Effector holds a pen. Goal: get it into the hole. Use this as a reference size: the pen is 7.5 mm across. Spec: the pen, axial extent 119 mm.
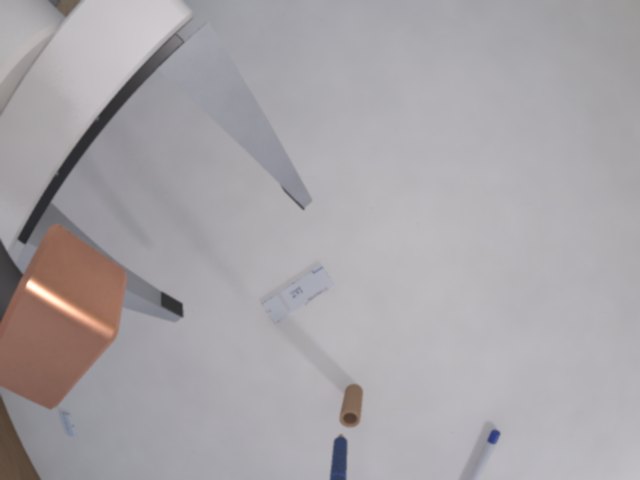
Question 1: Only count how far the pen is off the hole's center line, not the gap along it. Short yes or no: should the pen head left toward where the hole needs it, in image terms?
No
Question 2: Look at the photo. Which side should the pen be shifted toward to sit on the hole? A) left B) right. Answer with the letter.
B
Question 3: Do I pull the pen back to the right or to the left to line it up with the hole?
right
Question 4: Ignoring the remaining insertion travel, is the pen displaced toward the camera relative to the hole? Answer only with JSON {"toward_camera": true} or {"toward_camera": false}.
{"toward_camera": false}
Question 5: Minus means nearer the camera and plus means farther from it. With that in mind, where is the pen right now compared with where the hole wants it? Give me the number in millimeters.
+4 mm
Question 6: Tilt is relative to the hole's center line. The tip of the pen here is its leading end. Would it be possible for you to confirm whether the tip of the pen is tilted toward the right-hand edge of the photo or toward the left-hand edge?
It is tilted toward the left-hand edge.
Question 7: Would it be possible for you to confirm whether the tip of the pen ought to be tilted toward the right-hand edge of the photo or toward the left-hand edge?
It ought to be tilted toward the right-hand edge.
